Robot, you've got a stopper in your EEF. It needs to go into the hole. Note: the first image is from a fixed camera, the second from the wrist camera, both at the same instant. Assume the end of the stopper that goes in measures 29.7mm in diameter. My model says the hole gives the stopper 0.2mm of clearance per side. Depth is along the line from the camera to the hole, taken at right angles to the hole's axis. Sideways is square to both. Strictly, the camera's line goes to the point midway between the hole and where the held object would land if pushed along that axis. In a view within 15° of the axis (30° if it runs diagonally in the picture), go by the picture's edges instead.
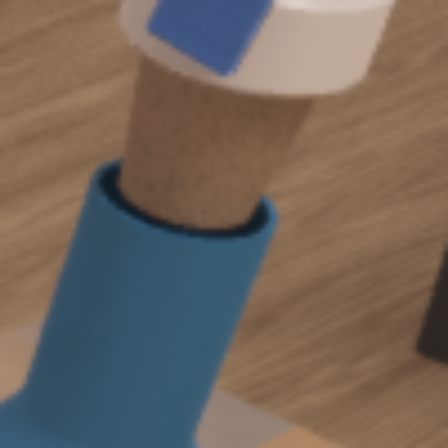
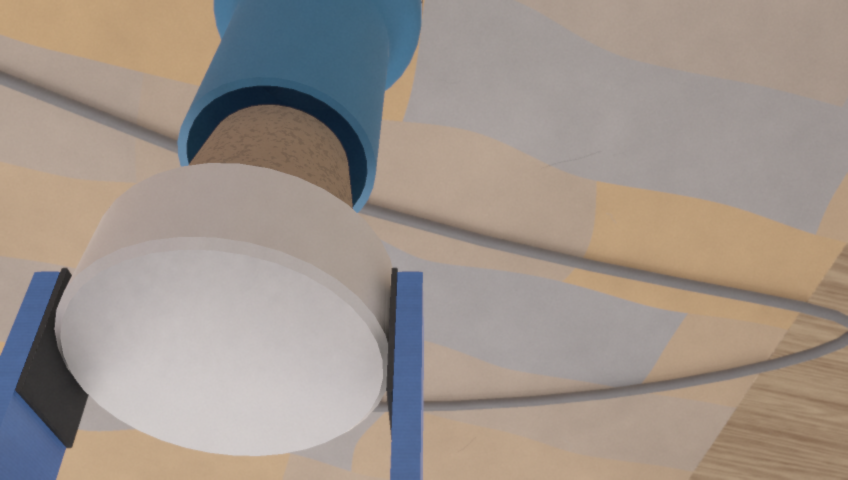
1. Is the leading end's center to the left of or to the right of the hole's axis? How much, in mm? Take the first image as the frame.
Right, 0.1 mm

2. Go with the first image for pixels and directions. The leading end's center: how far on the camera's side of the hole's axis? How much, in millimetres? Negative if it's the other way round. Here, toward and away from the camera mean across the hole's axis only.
-0.1
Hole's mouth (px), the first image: (184, 198)
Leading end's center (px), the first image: (185, 196)
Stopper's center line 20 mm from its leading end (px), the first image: (224, 88)
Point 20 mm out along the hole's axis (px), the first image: (222, 90)
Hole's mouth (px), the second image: (277, 164)
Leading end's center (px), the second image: (278, 165)
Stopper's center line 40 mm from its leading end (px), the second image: (230, 347)
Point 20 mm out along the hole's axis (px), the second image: (256, 243)
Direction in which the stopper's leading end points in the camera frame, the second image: [0.00, -0.66, 0.75]
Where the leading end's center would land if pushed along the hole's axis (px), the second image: (278, 164)
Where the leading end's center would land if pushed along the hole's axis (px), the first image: (184, 197)
